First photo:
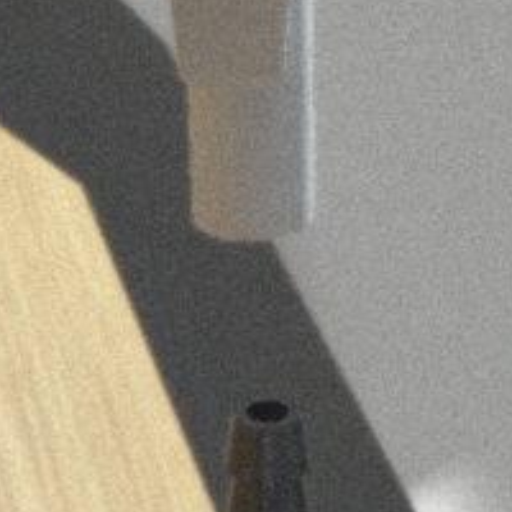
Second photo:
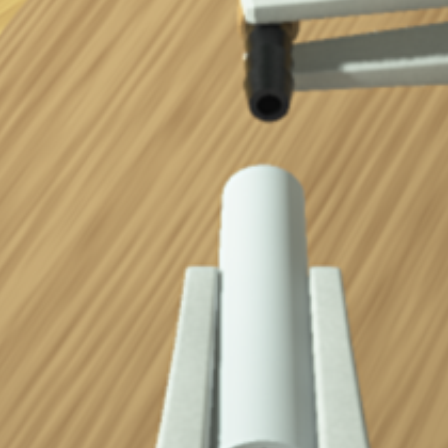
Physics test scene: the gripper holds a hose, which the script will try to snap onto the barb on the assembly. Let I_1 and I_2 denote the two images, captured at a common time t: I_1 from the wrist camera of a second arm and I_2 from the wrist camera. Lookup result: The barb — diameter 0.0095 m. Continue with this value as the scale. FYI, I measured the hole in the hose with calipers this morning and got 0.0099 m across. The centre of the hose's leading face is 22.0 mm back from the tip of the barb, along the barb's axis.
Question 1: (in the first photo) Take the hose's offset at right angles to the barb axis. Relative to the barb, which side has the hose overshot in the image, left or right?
Left

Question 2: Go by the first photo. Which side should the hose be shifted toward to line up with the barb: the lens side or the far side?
the lens side

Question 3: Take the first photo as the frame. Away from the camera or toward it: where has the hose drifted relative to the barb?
Away from it
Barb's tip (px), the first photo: (267, 411)
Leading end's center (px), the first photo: (253, 219)
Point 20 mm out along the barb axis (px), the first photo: (265, 240)
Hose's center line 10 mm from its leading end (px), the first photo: (251, 128)
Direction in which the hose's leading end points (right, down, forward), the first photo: [0.02, 0.97, 0.25]
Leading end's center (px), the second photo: (263, 196)
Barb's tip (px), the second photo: (269, 105)
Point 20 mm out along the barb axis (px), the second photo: (269, 181)
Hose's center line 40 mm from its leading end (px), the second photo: (263, 427)
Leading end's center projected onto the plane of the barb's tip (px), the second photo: (263, 111)
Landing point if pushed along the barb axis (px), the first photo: (255, 406)
